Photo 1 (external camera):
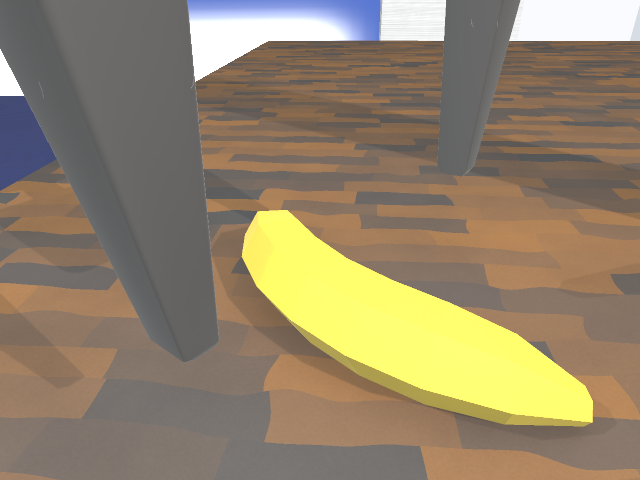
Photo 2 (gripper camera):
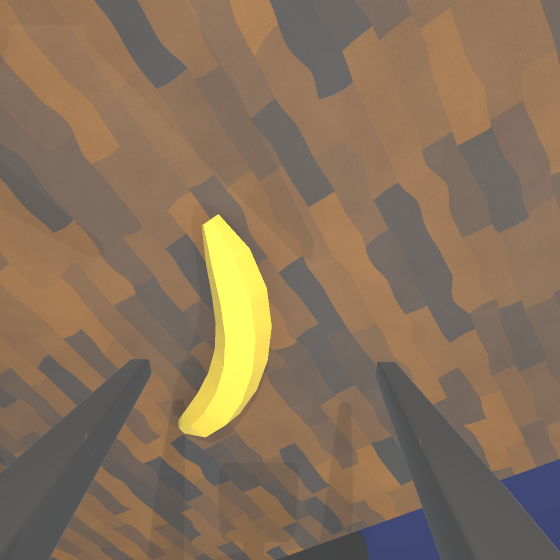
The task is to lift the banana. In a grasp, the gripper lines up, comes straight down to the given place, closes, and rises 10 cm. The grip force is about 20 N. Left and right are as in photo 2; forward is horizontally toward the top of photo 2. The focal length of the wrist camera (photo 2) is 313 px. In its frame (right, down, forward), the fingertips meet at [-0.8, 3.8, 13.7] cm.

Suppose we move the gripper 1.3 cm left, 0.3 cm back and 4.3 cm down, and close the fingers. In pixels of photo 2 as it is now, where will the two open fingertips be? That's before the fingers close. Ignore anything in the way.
[157, 322] and [331, 323]

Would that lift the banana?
Yes

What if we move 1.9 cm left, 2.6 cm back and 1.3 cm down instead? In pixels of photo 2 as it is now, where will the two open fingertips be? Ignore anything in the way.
[130, 391] and [325, 394]

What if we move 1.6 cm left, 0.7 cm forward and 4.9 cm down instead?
[154, 302] and [326, 304]

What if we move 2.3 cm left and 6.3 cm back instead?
[125, 465] and [317, 468]

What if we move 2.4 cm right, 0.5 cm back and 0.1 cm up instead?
[203, 377] and [430, 380]

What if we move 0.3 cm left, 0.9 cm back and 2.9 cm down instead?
[168, 344] and [353, 346]

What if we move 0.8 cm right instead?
[168, 366] and [395, 368]

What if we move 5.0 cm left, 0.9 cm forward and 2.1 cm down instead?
[64, 323] and [264, 325]
